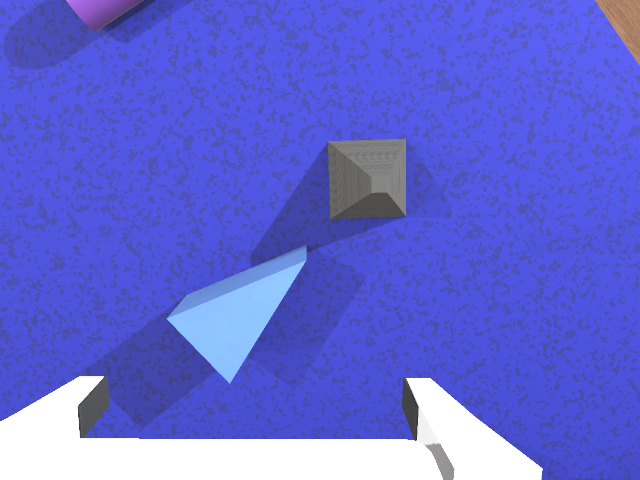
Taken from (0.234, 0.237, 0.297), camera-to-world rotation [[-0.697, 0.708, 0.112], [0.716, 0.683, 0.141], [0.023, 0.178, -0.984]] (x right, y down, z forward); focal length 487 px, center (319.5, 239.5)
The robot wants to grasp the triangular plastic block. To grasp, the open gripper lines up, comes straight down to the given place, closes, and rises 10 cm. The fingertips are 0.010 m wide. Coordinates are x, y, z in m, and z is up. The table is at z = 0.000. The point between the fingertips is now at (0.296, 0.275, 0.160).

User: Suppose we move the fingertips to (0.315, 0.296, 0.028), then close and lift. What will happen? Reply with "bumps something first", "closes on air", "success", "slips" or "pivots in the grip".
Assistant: bumps something first
